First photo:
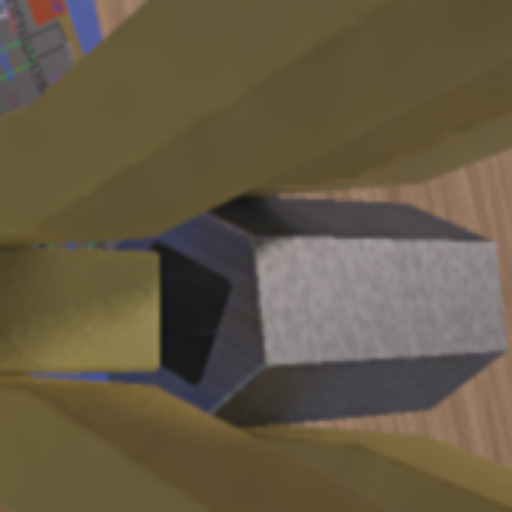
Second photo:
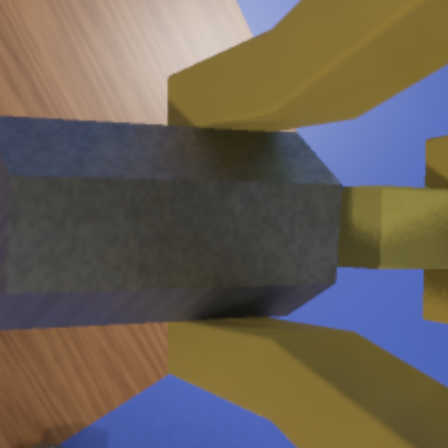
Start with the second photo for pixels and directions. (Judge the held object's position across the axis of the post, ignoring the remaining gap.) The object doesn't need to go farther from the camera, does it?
No, it doesn't.
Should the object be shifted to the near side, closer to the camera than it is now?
Yes
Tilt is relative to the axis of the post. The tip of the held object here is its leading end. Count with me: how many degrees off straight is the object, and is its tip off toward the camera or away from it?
2 degrees, toward the camera.
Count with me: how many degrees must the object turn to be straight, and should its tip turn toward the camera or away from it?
2 degrees, away from the camera.
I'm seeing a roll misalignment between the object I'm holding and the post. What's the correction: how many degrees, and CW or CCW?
24° CW
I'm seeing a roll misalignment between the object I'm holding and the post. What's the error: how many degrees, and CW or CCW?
24° CCW
